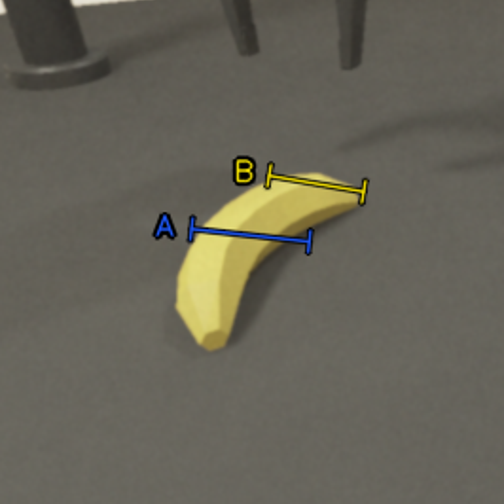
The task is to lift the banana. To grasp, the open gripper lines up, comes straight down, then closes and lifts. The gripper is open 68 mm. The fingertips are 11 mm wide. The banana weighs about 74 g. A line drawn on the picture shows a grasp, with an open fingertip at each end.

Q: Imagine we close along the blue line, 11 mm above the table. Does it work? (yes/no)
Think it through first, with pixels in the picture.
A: Open fingertips: [191, 229] and [309, 241]
Way in: clear.
The fingers overlap it by 18 mm from their tips.
Width at the pads: 34 mm
Once gripped, the pads press on it about 5° from head-on.
Weight: about 74 g
Center of mass: [257, 235], 7 mm horizontally from the middle of where it's gripped
The pads can hold that.
Answer: yes
